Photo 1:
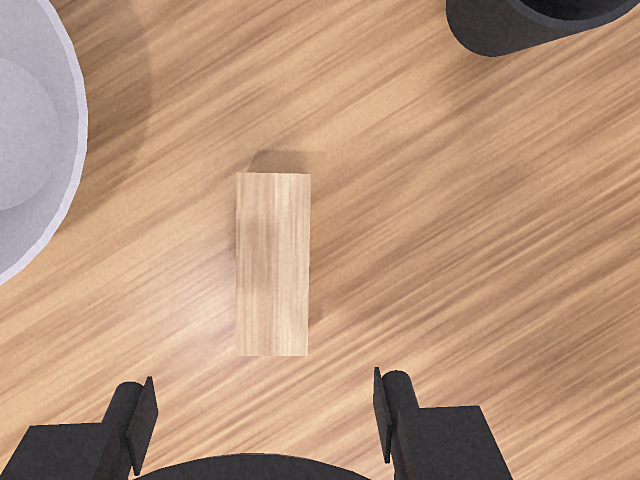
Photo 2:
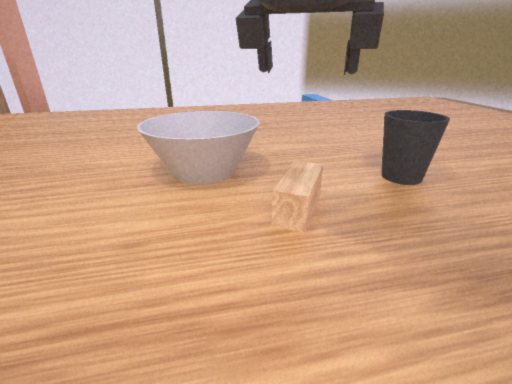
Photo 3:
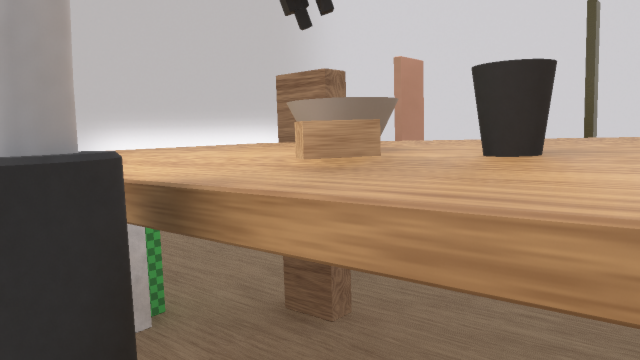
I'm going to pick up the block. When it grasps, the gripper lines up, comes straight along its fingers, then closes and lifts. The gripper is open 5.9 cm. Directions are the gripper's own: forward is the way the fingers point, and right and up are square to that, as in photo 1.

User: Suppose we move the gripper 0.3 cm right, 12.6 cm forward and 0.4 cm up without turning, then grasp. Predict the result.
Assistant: It's held firmly, and lifts cleanly.
